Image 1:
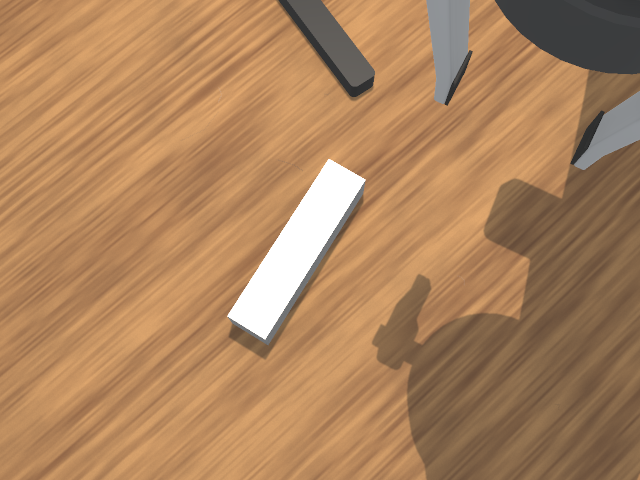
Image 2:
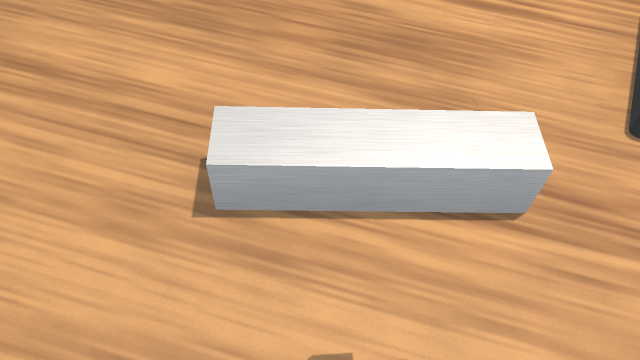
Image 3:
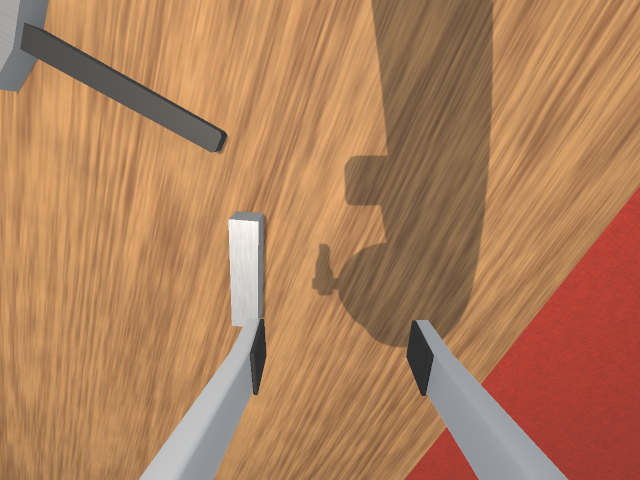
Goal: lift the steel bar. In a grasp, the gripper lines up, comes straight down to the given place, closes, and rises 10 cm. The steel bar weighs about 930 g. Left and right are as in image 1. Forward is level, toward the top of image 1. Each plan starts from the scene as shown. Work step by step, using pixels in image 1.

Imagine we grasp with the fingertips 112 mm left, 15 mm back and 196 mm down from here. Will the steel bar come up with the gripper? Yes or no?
Open fingertips: (254, 229) and (332, 268)
Their height above the table: 8 mm
Way in: clear.
The fingers overlap it by 23 mm from their tips.
Width at the pads: 30 mm
Once gripped, the pads press on it head-on.
Weight: about 930 g
Center of mass: (298, 251), 2 mm horizontally from the middle of where it's gripped
The pads can hold that.
Answer: Yes

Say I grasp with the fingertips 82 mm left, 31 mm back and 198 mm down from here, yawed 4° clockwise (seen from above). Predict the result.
Open fingertips: (298, 250) and (375, 295)
Their height above the table: 6 mm
Way in: a finger hits the steel bar at (288, 252).
Answer: A finger hits the steel bar on the way in.
